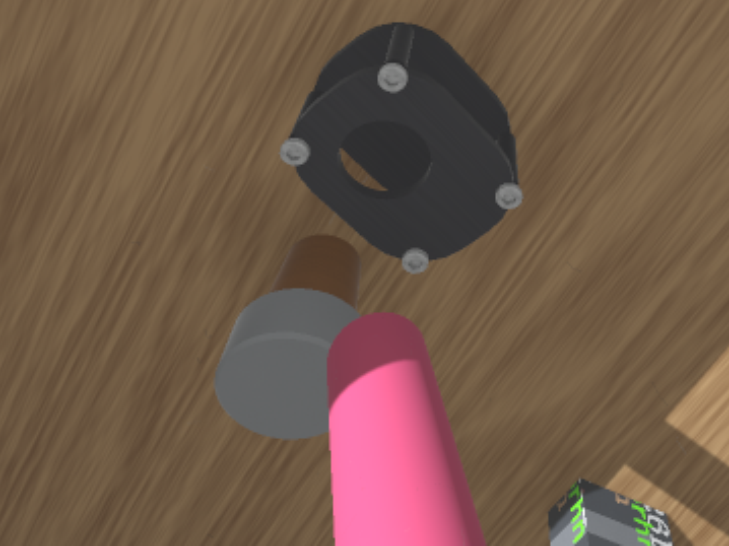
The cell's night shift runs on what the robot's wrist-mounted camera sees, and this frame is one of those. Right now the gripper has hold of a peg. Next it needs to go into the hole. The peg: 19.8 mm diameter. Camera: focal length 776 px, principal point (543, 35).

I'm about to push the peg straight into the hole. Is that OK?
No. Swing the peg's back end 9° left and 19° to the far side, pivoting on its leading end. Move the peg 0.6 cm left and 2.4 cm to the near side. Then guide it straight in.
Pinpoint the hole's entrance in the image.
(384, 161)
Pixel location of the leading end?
(376, 356)
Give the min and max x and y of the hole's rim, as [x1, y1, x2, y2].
[338, 120, 431, 199]
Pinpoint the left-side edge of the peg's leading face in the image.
(333, 354)
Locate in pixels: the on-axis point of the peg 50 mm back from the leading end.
(406, 530)
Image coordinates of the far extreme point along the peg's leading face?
(371, 397)
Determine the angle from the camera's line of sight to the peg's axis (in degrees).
28°
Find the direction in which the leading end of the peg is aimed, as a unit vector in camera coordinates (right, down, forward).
[-0.29, -0.10, 0.95]
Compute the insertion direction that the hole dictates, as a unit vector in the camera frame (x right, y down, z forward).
[-0.07, -0.40, 0.91]
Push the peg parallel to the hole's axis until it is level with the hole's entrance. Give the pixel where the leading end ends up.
(394, 249)
